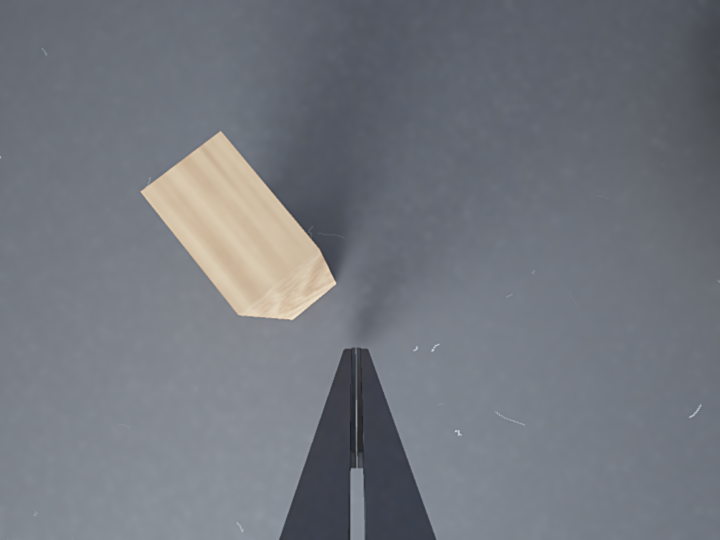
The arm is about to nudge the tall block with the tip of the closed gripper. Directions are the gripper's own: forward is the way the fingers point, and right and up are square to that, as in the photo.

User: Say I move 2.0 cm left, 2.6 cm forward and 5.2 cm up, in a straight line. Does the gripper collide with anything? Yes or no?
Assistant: Yes
